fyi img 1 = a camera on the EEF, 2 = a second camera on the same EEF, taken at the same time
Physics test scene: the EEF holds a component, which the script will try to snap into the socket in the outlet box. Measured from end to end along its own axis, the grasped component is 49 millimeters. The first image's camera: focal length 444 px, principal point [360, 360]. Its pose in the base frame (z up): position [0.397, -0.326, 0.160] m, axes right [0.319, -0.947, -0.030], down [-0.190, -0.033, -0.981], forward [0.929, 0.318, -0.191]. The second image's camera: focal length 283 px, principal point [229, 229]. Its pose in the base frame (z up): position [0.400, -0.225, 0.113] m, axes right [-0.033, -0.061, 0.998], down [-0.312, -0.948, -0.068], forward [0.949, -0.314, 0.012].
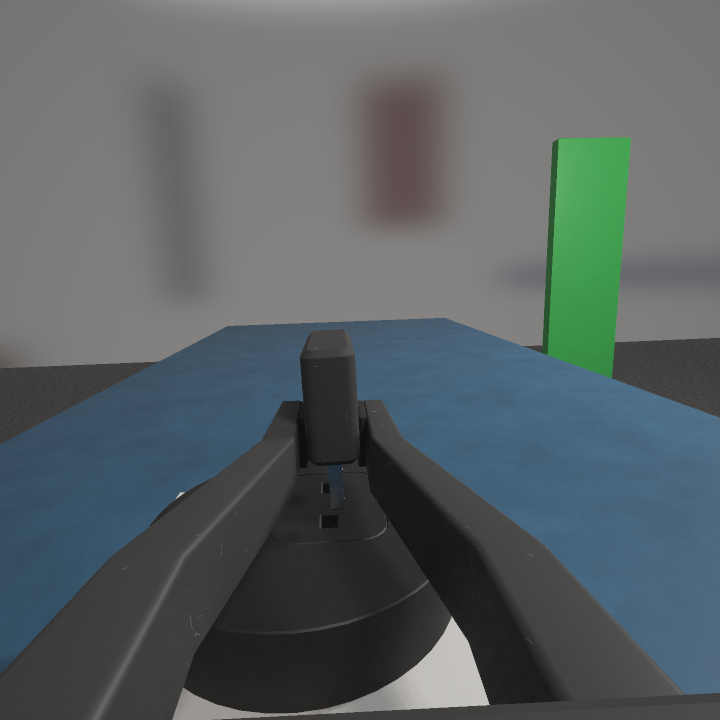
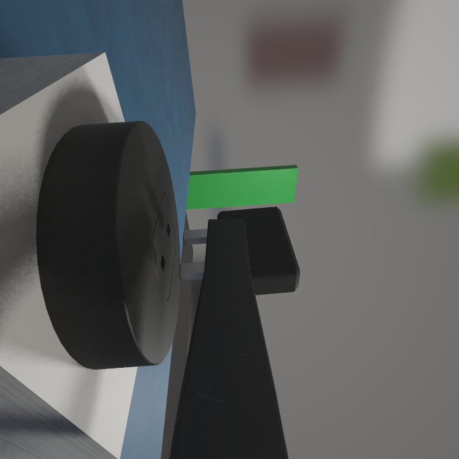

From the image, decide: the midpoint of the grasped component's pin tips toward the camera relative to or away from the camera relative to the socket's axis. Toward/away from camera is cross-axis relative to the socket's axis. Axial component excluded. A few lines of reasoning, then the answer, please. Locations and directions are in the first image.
The first image: tip at [337, 487], socket at [329, 502]
The second image: tip at [182, 253], socket at [166, 244]
Let g be the gap along the axis, d the offset away from the first image's camera, and s the offset to the right in the first image
s ≈ 2.9 mm
In the first image it looks 4.4 mm out along the axis: 0.88 g + 0.48 d = 4.4
In the second image it looks 4.7 mm across the axis (down is positive): -0.69 d + 0.72 s = 4.7
Solving: g = 7.1 mm, d = -3.8 mm
Final answer: toward
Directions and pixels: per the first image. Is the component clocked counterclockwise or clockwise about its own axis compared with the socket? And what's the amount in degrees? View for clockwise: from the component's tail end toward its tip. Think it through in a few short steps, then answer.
Across its tip, its midline runs from [331, 488] to [343, 487]
Matched to the socket, that would run from [331, 488] to [343, 487]
So it's rolled about 0°
Final answer: 0°
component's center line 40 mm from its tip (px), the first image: [329, 366]
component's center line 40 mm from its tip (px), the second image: [268, 246]
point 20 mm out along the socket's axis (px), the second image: [209, 241]
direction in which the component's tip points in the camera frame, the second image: [-1.00, 0.09, 0.00]
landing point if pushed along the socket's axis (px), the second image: [166, 255]
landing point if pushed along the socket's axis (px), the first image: [338, 507]
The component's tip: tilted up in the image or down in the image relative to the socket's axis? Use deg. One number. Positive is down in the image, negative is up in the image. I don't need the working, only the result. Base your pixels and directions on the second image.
1
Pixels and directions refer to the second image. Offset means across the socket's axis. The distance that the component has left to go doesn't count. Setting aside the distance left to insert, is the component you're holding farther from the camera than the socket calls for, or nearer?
Nearer
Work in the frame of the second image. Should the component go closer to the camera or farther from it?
Farther
